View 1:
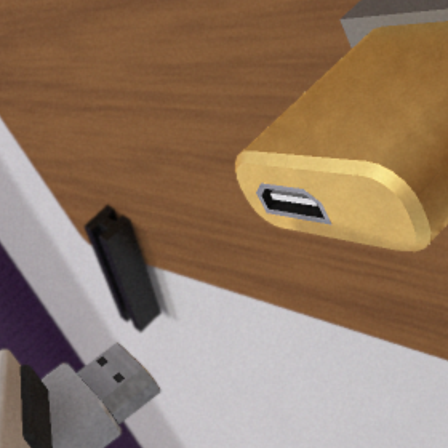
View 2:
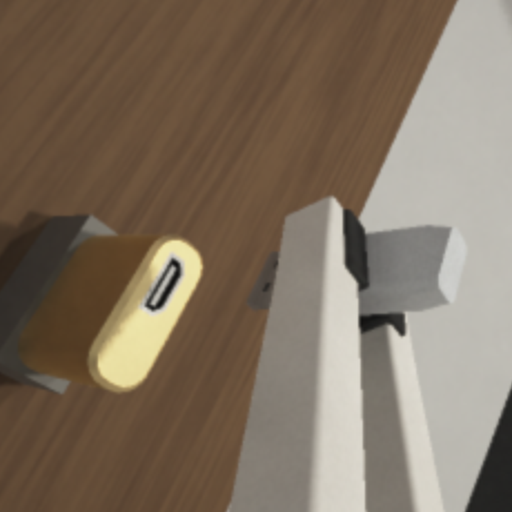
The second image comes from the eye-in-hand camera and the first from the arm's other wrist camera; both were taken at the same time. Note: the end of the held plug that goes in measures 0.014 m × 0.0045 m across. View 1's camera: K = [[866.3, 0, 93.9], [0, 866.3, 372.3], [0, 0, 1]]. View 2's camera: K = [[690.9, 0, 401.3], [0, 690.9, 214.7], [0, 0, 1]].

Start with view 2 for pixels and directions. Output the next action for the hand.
Tilt the held plug's rear end 7° toward the bottom of the picture and 6° nearer to the camera, pivoting on its tip. Turn it 6° anticlockwise, as seen from its rear end. Shift the held plug 2.1 mm toward the bottom of the picture and 1.7 mm further from the camera. Then slide it straight in.
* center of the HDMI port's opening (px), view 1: (289, 202)
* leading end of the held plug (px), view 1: (136, 362)
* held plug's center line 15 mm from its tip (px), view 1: (64, 418)
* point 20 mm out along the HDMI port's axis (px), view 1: (210, 279)
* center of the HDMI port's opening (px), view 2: (165, 285)
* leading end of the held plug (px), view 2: (263, 283)
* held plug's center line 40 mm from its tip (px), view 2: (420, 267)
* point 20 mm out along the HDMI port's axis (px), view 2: (214, 289)
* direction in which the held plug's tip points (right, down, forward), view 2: [-0.86, 0.12, 0.50]
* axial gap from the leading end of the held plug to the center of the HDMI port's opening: 38.6 mm
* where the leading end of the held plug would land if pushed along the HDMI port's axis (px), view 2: (160, 277)
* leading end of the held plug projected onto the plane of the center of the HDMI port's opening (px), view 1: (291, 212)
